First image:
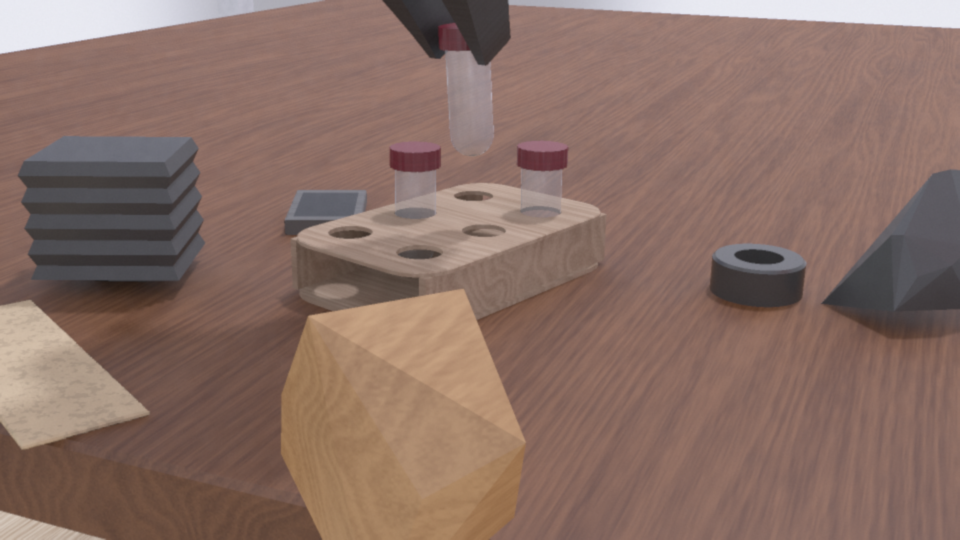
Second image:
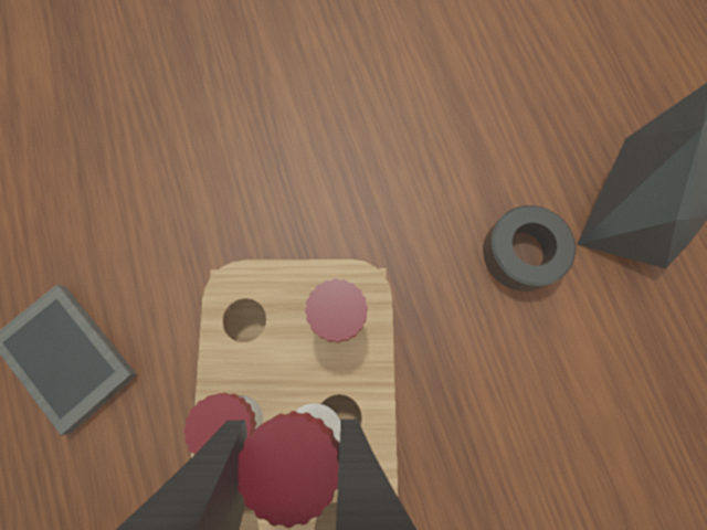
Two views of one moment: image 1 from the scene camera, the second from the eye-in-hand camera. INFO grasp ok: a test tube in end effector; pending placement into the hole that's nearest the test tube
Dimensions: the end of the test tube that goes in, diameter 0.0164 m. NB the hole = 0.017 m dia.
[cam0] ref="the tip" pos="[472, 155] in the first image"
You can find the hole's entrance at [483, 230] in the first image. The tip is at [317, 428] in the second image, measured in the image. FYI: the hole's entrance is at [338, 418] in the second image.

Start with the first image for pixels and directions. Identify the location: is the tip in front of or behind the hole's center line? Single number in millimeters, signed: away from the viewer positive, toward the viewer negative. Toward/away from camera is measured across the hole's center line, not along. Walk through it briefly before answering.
Tip at [472, 155], hole at [483, 230]
Gap along the axis ≈ 28.6 mm
Pushed straight in, it lands at [472, 227]
Its miss has a component of 2.6 px away from the viewer
Scale that way ≈ 0.75 px/mm
Offset = 2.6 / 0.75 = 3.5 mm
Answer: +3.5
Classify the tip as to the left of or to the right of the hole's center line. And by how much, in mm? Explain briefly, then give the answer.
Tip at [472, 155], hole at [483, 230]
Gap along the axis ≈ 28.6 mm
Pushed straight in, it lands at [472, 227]
Its miss has a component of 11.7 px to the left
Scale that way ≈ 2.59 px/mm
Offset = 11.7 / 2.59 = 4.5 mm
Answer: 4.5 mm left
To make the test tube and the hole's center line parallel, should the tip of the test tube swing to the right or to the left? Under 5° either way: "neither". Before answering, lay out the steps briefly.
Tip at [472, 155]
30 mm back along its center line: [468, 76]
If it were straight, that would be at [473, 76]
The difference has a component of 4.9 px to the left
At about 2.7 px/mm, that's 4.9 / 2.7 = 1.8 mm
Its tail end leans asin(1.8 / 30) = 3° that way, so its tip points to the right
Answer: neither
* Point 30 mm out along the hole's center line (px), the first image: [484, 154]
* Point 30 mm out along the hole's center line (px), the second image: [336, 428]
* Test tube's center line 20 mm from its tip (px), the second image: [308, 441]
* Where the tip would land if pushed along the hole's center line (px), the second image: [323, 419]
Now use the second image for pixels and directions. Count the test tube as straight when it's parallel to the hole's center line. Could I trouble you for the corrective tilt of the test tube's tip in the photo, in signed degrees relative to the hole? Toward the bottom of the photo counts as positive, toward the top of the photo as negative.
+3°
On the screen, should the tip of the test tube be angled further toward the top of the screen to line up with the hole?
No
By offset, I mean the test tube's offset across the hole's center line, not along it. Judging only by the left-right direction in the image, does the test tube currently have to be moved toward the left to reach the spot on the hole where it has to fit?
No
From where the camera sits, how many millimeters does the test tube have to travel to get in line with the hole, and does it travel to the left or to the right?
5.7 mm, to the right
